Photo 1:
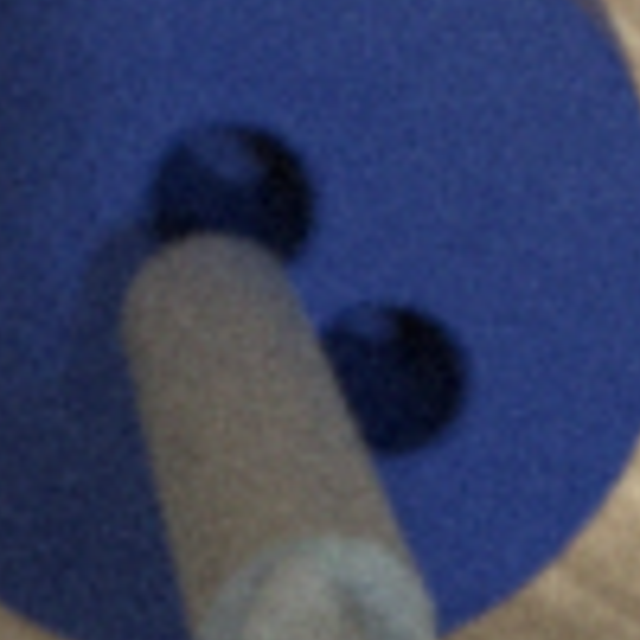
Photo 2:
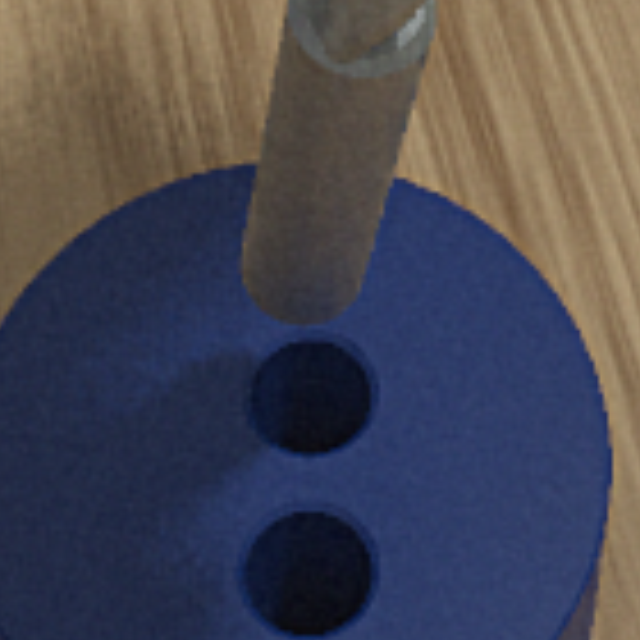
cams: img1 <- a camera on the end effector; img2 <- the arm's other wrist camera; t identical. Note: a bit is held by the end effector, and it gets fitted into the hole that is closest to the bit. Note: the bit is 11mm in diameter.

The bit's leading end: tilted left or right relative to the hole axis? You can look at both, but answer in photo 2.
Left
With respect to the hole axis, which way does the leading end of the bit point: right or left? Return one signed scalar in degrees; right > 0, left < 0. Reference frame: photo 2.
-7
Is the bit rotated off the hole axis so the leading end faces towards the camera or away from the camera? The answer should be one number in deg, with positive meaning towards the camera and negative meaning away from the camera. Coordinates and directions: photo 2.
-7
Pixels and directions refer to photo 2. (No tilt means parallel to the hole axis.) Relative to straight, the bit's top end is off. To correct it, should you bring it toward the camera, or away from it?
away
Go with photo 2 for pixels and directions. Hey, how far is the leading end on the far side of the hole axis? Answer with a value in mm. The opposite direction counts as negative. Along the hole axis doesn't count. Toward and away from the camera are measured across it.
-0.1
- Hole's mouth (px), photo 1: (231, 209)
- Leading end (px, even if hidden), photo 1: (209, 316)
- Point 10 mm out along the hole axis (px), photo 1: (222, 249)
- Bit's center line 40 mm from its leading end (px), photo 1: (290, 562)
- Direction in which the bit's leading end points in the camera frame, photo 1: [-0.24, -0.24, 0.94]
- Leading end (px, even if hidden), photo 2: (301, 270)
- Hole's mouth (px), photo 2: (310, 392)
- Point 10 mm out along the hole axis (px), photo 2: (306, 344)
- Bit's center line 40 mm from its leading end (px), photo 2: (348, 70)
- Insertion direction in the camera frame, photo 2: [0.03, 0.66, 0.75]
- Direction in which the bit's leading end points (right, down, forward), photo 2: [-0.10, 0.57, 0.82]
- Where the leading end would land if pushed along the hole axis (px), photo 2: (310, 393)
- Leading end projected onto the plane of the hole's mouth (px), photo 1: (231, 210)
